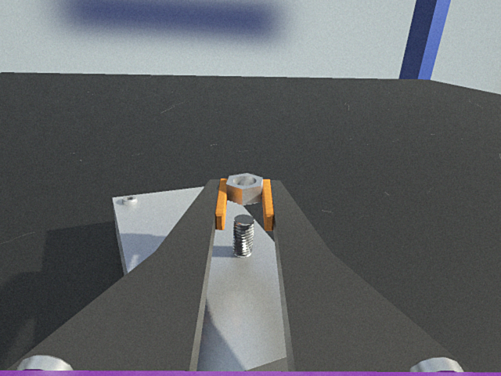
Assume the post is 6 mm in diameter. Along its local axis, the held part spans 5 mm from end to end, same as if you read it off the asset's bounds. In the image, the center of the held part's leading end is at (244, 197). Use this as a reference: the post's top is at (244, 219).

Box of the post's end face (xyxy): [234, 214, 254, 224]
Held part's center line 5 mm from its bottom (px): (244, 181)
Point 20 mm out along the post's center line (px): (248, 152)
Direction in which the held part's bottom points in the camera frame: [-0.01, 0.91, 0.42]
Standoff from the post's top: 5.6 mm
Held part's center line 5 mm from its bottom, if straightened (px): (245, 181)
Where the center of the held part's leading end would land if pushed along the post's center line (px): (243, 214)

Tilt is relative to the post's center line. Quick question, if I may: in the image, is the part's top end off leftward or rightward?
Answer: It is off 3° leftward.

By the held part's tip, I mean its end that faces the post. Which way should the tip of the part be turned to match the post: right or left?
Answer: Left

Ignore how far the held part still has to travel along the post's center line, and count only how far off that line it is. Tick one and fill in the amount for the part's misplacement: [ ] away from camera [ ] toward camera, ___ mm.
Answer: Away from camera, 2.7 mm

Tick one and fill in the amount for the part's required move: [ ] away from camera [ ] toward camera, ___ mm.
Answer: Toward camera, 2.7 mm
